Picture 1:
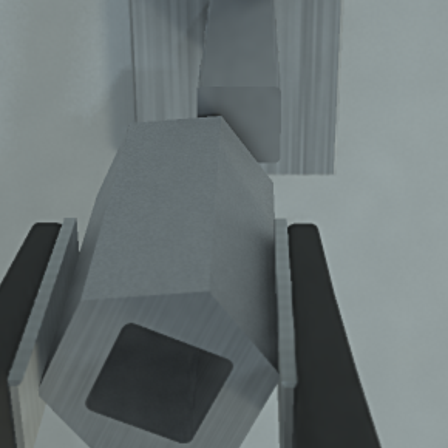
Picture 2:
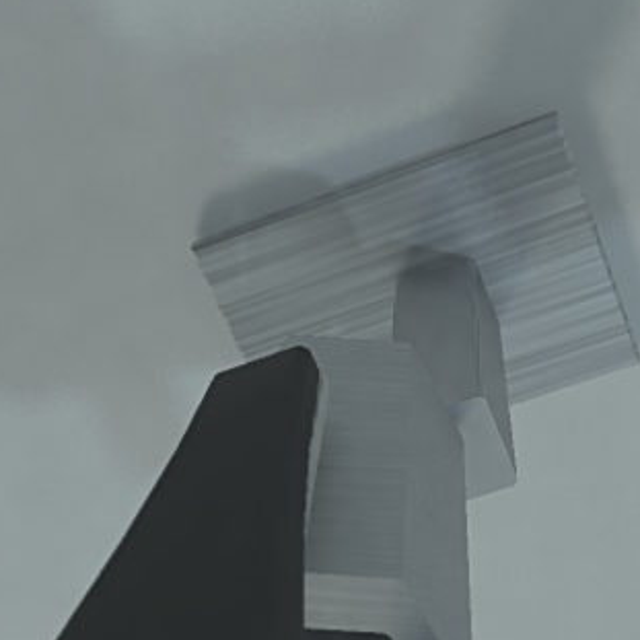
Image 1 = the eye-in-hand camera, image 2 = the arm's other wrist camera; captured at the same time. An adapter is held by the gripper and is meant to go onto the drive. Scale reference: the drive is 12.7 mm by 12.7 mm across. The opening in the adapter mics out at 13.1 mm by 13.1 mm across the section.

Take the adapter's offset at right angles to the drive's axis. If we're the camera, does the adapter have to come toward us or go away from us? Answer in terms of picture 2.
away from us
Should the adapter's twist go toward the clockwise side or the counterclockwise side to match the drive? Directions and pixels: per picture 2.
counterclockwise
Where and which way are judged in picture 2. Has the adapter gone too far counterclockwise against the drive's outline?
No
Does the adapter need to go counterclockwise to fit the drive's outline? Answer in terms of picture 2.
Yes
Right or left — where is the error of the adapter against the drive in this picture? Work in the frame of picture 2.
Left
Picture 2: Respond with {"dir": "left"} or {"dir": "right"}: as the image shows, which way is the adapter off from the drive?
{"dir": "left"}
